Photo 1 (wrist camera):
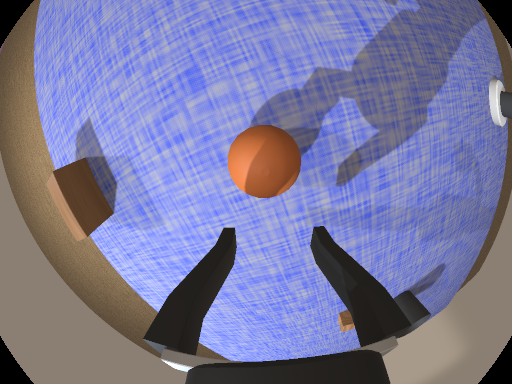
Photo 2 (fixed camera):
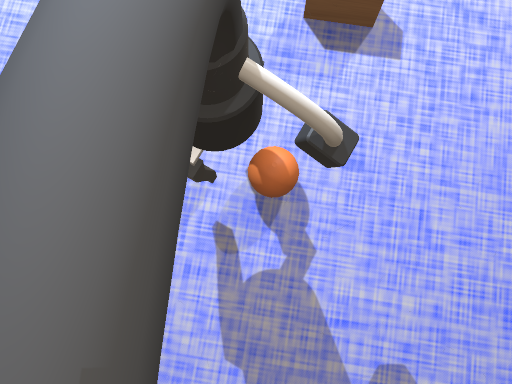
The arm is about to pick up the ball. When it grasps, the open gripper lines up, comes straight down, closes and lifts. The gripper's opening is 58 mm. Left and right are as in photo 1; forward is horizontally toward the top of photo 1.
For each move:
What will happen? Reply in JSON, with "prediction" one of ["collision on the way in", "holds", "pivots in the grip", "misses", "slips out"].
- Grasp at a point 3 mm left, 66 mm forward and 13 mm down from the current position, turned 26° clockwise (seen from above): {"prediction": "holds"}
